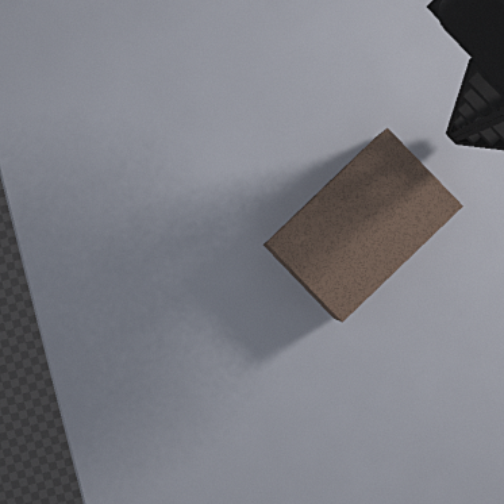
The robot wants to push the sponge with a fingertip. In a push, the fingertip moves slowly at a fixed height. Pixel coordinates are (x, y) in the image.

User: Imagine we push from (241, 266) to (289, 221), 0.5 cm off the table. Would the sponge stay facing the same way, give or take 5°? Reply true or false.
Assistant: false
